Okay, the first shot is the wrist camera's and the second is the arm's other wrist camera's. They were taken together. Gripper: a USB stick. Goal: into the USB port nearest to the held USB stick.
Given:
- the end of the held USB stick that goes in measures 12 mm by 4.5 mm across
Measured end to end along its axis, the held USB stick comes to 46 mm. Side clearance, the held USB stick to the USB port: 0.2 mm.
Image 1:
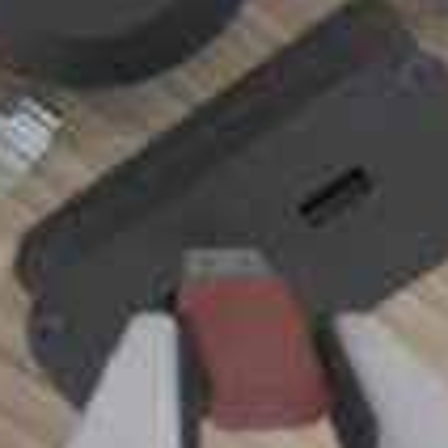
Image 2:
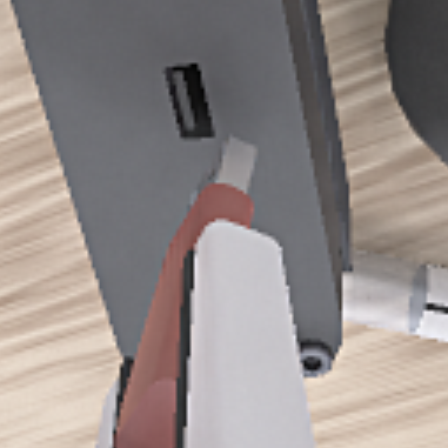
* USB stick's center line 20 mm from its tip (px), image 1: [239, 316]

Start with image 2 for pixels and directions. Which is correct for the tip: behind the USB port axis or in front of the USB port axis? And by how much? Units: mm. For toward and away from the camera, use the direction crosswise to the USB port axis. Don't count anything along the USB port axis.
6 mm behind

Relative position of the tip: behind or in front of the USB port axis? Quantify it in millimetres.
6 mm behind
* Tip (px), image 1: [220, 261]
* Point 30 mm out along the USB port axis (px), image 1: [206, 364]
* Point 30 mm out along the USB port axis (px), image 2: [169, 242]

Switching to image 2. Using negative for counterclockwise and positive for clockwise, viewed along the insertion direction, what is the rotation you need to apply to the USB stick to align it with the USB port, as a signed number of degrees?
-36°

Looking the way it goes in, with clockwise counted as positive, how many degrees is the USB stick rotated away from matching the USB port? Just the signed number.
+36
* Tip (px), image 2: [225, 170]
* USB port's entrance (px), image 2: [189, 102]

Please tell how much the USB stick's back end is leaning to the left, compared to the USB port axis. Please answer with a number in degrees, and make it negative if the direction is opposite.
5

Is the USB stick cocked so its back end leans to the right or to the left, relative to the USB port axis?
Left
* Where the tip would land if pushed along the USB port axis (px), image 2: [227, 142]
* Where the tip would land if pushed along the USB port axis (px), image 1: [217, 249]
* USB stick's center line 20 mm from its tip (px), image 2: [199, 267]
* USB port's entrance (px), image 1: [194, 292]

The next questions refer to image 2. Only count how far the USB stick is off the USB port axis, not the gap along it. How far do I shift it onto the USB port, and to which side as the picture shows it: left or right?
6 mm to the left

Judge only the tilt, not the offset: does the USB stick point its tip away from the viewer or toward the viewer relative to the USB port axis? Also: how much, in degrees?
1 degree toward
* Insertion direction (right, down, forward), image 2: [0.10, -0.55, 0.83]
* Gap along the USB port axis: 7 mm
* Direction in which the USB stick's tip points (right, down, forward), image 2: [0.20, -0.55, 0.81]
